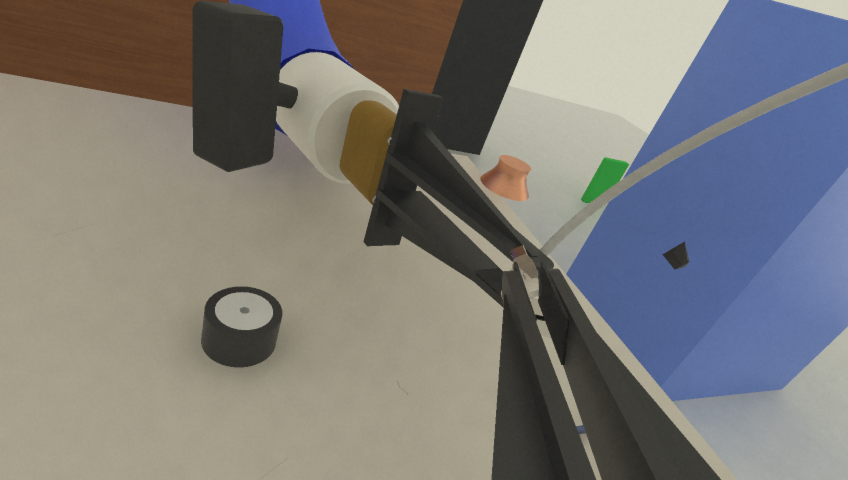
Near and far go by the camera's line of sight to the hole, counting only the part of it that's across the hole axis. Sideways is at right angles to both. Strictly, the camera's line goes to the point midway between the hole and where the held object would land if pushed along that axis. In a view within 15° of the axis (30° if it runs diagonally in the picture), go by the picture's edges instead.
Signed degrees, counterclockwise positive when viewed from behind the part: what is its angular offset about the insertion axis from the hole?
+42

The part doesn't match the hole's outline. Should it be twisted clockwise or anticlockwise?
clockwise

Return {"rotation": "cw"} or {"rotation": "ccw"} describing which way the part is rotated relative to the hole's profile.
{"rotation": "ccw"}

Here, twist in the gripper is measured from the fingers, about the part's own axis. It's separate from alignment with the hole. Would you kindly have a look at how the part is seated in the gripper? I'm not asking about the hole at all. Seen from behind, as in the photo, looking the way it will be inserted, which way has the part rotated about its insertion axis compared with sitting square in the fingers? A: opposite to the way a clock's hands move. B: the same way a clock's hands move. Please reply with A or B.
A

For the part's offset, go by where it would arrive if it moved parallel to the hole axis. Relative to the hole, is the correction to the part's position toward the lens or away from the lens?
Away from the lens
